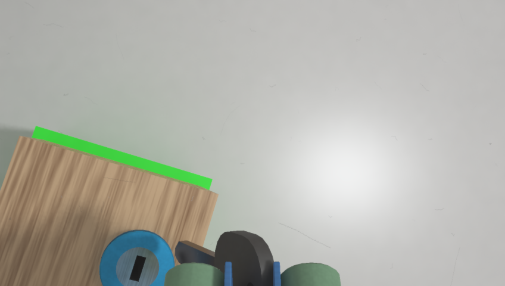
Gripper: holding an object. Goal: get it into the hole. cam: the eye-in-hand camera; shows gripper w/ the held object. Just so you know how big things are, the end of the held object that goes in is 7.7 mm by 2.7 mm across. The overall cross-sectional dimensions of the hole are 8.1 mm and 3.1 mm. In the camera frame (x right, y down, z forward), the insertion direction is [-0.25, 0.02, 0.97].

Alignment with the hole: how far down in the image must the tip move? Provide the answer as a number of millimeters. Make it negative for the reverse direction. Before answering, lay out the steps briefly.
Tip at (179, 251), hole at (137, 268)
Gap along the axis ≈ 9.7 mm
Pushed straight in, it lands at (176, 245)
Its miss has a component of 20.6 px up in the image
Scale that way ≈ 3.06 px/mm
Offset = 20.6 / 3.06 = 6.7 mm
=> 6.7

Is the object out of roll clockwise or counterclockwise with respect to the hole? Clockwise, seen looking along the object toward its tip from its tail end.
Counterclockwise
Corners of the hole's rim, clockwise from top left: (136, 255), (146, 257), (138, 281), (129, 279)
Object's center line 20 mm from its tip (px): (205, 264)
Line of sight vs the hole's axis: 13 degrees
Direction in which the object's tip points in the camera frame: [-0.50, 0.01, 0.87]
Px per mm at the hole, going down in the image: 3.1
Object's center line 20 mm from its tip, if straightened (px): (186, 265)
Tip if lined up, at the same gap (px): (138, 275)
